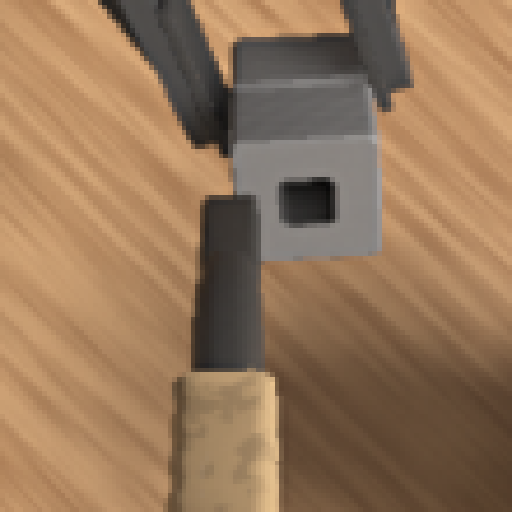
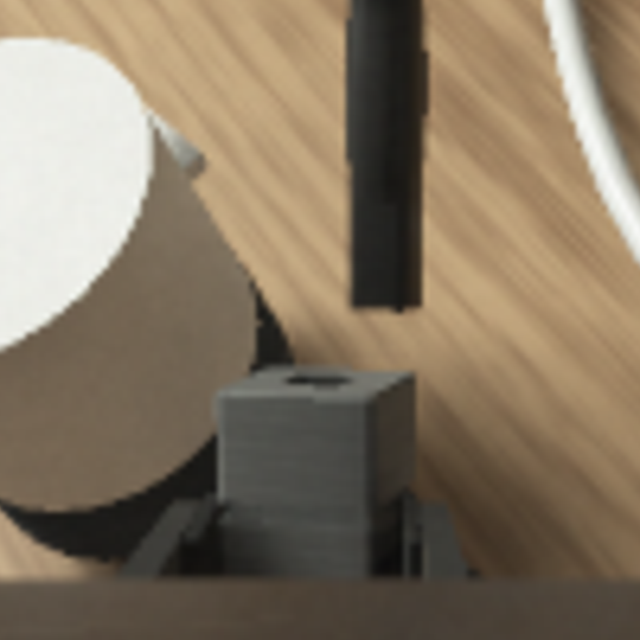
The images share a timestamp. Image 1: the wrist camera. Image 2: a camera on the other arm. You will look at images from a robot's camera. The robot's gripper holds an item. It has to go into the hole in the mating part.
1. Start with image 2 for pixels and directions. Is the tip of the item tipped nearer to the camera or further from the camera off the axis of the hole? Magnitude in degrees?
Nearer, 1°
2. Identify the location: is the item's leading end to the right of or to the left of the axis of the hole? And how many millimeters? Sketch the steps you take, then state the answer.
Tip at x=384, y=308, hole at x=318, y=380
Gap along the axis ≈ 7.4 mm
Pushed straight in, it lands at x=385, y=389
Its miss has a component of 66.8 px to the right
Scale that way ≈ 10.83 px/mm
Offset = 66.8 / 10.83 = 6.2 mm
Final answer: Right, 6.2 mm
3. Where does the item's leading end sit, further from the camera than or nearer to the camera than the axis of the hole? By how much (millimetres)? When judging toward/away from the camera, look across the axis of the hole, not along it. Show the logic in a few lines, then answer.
Image 2: tip at x=384, y=308, hole at x=318, y=380
Image 1: tip at x=231, y=216, hole at x=307, y=202
Let g be the gap along the axis, d the offset away from image 2's camera, and s the offset to the right in image 2
s ≈ 6.2 mm
In image 2 it looks 6.3 mm out along the axis: 0.99 g + 0.15 d = 6.3
In image 1 it looks 1.0 mm out along the axis: 0.58 g + 0.78 d + 0.24 s = 1.0
Solving: g = 7.3 mm, d = -6.0 mm
Final answer: Nearer, 6.0 mm
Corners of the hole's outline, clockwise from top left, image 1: x=277, y=181, x=335, y=177, x=337, y=223, x=281, y=227
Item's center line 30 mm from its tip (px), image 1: x=226, y=433
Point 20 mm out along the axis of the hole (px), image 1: x=314, y=325
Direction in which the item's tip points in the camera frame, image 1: [-0.02, -0.62, 0.79]
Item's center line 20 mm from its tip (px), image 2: x=386, y=81
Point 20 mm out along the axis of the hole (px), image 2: x=315, y=165
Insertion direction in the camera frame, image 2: [0.01, 0.98, 0.19]
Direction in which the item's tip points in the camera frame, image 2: [-0.01, 0.99, 0.17]
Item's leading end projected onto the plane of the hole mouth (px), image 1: x=231, y=175
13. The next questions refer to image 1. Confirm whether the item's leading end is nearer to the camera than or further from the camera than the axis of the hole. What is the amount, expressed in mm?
Nearer, 3.7 mm
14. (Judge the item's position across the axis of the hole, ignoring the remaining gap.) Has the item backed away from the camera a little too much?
No
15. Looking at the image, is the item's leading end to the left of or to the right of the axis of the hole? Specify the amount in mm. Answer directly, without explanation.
Left, 7.9 mm
